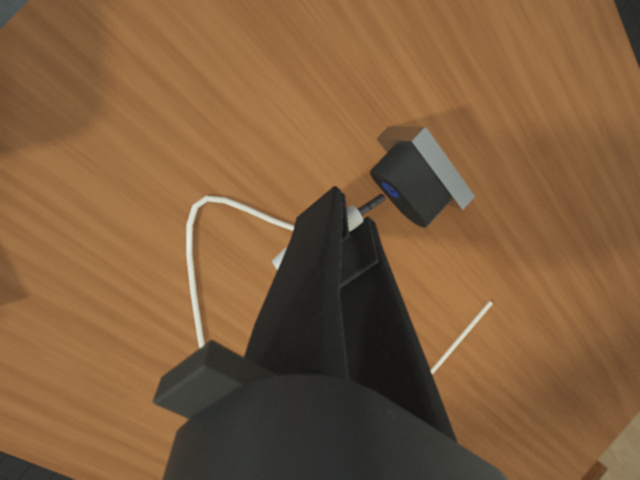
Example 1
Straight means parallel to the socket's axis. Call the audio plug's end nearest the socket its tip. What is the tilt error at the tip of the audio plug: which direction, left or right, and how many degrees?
Right, 13°
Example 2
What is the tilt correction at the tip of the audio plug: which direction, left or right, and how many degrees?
Left, 13°
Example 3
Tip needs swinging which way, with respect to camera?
Toward the camera.
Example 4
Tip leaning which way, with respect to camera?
Away from the camera.
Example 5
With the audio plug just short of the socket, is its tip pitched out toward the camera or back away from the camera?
Back away from the camera
